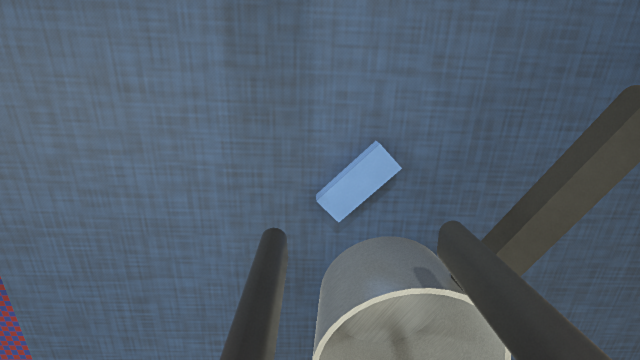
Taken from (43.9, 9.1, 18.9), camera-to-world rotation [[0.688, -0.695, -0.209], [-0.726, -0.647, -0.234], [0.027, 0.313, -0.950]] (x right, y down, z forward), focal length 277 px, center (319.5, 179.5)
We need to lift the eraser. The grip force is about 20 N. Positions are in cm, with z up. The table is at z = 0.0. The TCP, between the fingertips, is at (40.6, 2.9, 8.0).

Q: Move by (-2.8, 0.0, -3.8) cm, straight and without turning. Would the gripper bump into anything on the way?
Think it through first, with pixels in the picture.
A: Path of the gripper's tip: (363, 244) to (318, 241)
Height above the table: 8.0 cm to 4.2 cm
Nothing is in the way.
Answer: No

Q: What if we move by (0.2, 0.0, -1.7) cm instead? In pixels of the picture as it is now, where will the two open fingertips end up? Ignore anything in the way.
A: (293, 226) and (426, 221)

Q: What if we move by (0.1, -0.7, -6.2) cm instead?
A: (304, 202) and (405, 198)

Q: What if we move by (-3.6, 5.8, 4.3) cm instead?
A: (36, 292) and (278, 281)

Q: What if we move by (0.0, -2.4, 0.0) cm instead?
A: (325, 277) and (469, 271)
